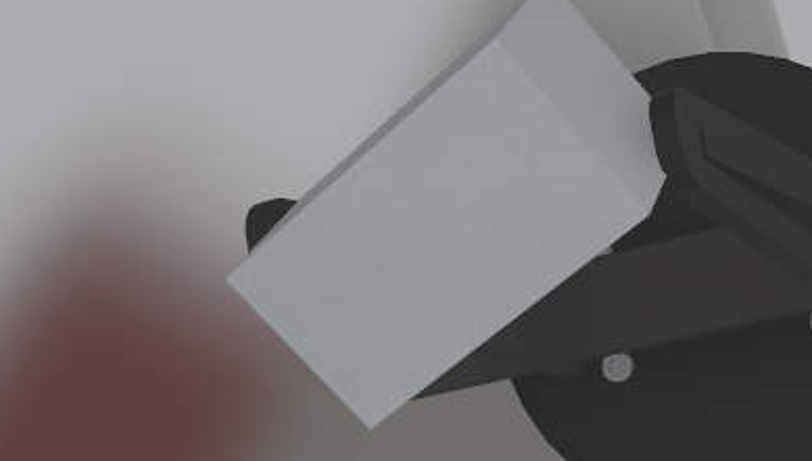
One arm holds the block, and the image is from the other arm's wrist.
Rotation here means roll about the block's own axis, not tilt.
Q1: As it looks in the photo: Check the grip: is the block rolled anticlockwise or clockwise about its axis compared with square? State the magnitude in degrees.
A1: anticlockwise, 23°

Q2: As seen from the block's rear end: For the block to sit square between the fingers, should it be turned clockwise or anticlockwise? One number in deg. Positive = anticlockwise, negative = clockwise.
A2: 23

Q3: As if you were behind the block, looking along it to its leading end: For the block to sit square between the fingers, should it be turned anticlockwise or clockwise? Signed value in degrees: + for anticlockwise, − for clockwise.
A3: 23
